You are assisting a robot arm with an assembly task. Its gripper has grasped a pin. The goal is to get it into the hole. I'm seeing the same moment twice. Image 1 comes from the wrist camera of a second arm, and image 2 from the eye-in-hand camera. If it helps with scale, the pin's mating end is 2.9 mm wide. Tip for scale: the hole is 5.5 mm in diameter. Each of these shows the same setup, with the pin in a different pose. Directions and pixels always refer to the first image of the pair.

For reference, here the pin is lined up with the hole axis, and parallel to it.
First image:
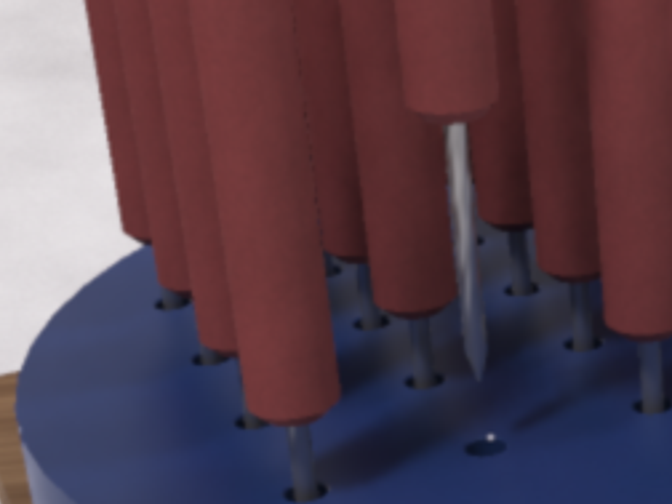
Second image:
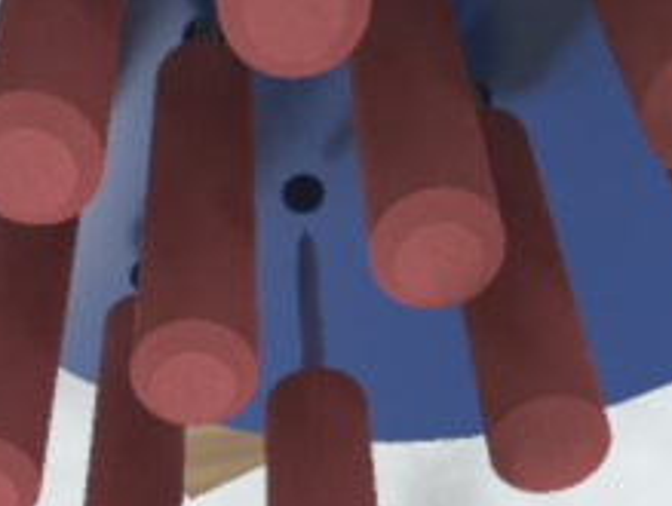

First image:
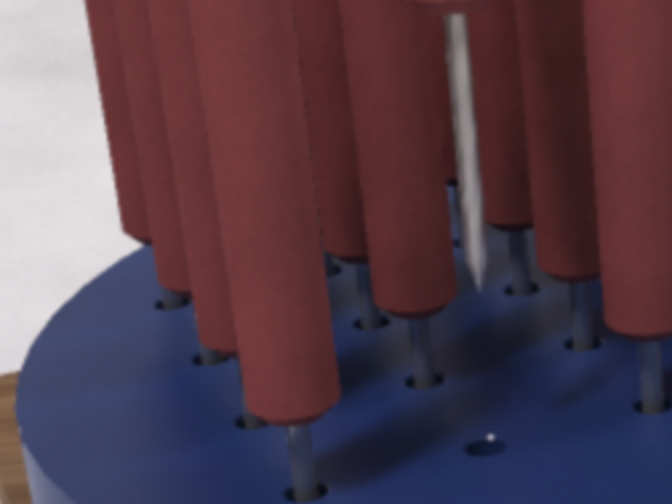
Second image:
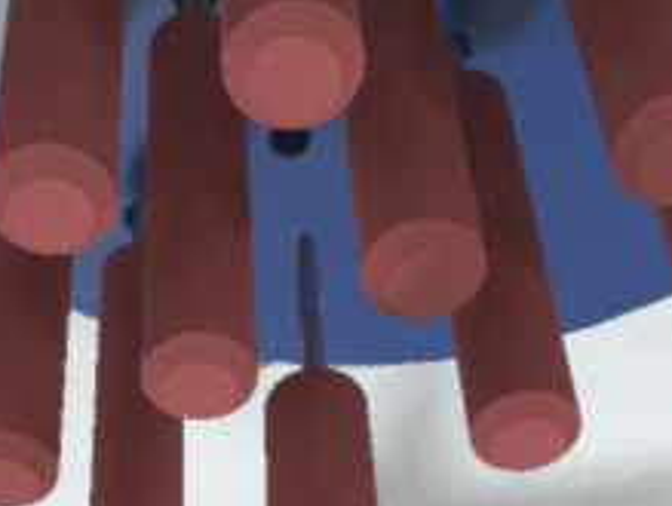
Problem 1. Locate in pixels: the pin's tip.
(480, 292)
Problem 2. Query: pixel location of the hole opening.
(485, 446)

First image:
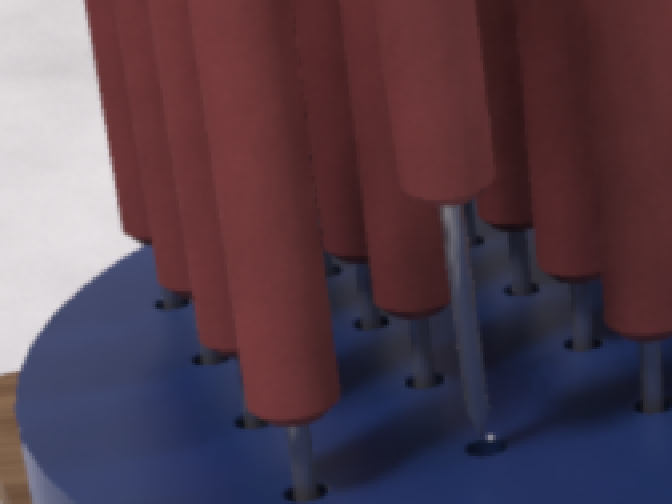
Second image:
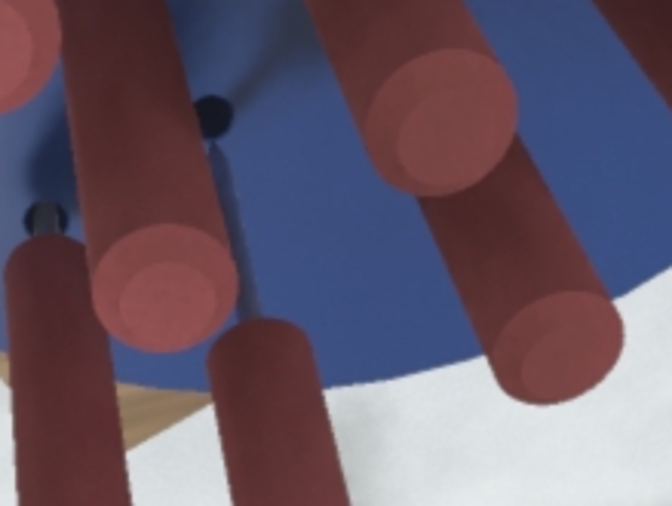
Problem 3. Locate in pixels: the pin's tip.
(481, 436)
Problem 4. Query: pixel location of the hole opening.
(485, 446)
